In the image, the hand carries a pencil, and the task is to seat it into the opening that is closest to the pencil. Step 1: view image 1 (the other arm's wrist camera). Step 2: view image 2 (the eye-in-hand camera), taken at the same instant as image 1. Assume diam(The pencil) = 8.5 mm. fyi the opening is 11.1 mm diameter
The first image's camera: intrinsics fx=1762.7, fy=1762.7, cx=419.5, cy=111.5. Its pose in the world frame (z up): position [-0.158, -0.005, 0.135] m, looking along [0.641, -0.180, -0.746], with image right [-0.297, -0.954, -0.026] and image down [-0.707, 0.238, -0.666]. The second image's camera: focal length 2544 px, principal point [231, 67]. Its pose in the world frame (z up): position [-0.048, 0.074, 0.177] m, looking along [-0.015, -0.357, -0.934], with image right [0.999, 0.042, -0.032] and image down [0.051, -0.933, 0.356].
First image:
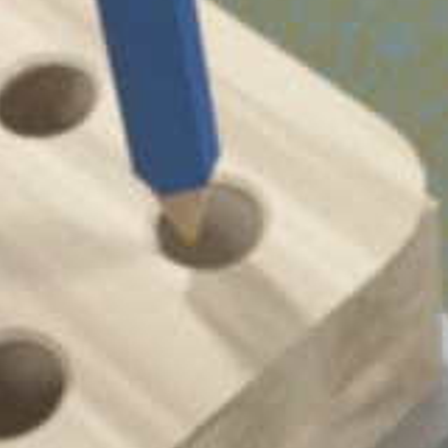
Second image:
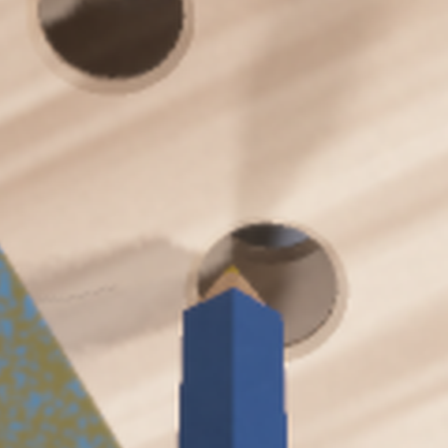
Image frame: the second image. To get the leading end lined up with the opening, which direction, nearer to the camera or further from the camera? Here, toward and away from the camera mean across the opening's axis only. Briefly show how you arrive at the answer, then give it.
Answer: The second image: leading end at [231, 272], opening at [266, 291]
The first image: leading end at [191, 239], opening at [208, 221]
Let g be the gap along the axis, d the offset away from the second image's camera, and s the offset to the right in the second image
s ≈ -2.8 mm
In the second image it looks -1.4 mm out along the axis: 0.44 g + 0.9 d + 0.01 s = -1.4
In the first image it looks -1.5 mm out along the axis: 0.63 g + 0.05 d + 0.77 s = -1.5
Solving: g = 1.2 mm, d = -2.1 mm
Answer: Further

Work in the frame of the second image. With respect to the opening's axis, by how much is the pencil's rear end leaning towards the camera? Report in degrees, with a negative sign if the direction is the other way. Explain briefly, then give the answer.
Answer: If it were straight, the pencil would be seen about 26° from end-on
It's seen about 26° from end-on
Its rear end leans 26 - 26 = 0°
Answer: 0

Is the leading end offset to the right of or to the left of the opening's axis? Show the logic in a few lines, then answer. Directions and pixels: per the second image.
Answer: Leading end at [231, 272], opening at [266, 291]
Gap along the axis ≈ 1.3 mm
Pushed straight in, it lands at [232, 264]
Its miss has a component of 36.3 px to the left
Scale that way ≈ 12.75 px/mm
Offset = 36.3 / 12.75 = 2.8 mm
Answer: Left
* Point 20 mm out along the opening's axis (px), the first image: [182, 85]
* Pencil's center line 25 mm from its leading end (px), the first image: [157, 58]
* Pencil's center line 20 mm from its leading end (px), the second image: [231, 397]
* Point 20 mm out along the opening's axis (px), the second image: [261, 414]
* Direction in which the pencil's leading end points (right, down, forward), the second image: [0.00, -0.37, 0.93]
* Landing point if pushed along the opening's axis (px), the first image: [193, 247]
